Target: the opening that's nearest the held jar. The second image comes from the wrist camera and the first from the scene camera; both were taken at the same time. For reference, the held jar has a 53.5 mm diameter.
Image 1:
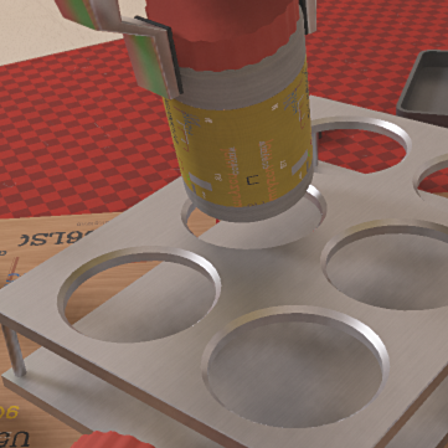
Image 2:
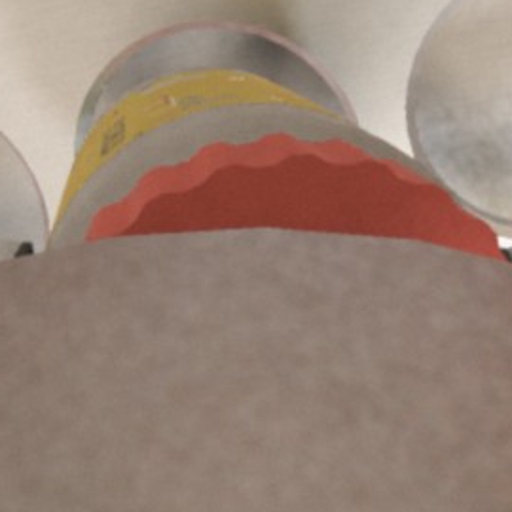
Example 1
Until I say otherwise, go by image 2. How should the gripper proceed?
Tilt the held jar's rear end 10° left and 16° away from the camera, pivoting on its leading end. Shift the held jar 2.0 mm toward the camera. Then slide it straight in.
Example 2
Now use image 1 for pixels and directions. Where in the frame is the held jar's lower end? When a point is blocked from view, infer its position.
x=248, y=176
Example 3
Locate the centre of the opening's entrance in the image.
x=253, y=209
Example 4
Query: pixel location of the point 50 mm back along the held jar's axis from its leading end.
x=234, y=81
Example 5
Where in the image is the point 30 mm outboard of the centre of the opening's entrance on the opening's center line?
x=250, y=144
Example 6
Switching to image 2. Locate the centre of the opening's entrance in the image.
x=216, y=166
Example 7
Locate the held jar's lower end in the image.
x=206, y=205
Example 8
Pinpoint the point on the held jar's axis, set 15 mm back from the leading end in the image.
x=214, y=225
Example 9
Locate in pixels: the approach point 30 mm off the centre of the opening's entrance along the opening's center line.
x=192, y=231
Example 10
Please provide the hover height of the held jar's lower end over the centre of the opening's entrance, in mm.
14.8 mm
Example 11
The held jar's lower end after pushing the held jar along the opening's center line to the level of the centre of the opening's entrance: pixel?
x=216, y=175
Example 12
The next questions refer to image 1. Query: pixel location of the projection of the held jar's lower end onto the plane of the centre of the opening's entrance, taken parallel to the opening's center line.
x=250, y=207
